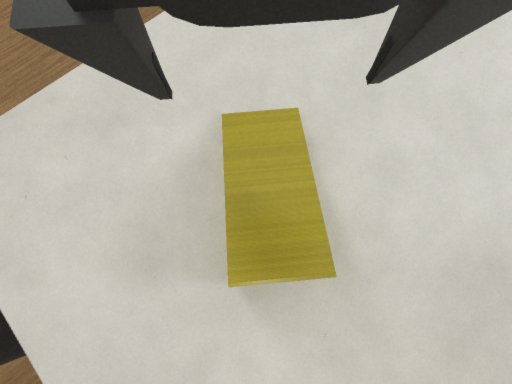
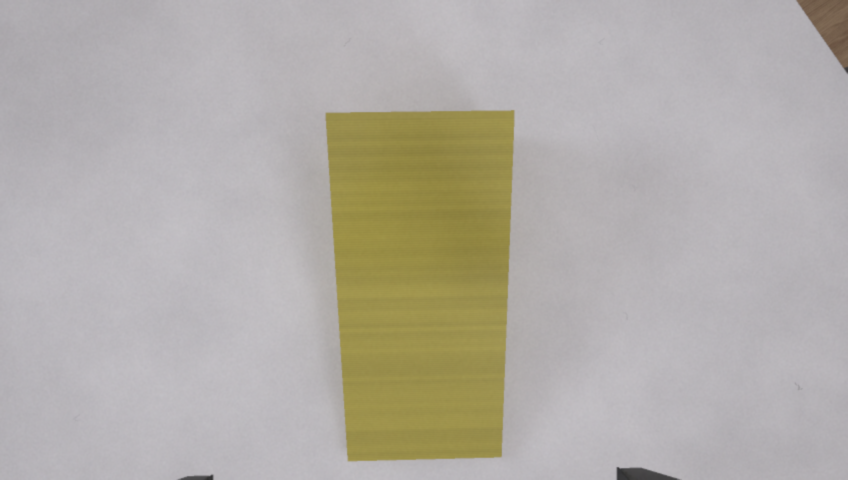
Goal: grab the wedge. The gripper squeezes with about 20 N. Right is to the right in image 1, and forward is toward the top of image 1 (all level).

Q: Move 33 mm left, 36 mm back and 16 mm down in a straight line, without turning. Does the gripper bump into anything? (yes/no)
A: no
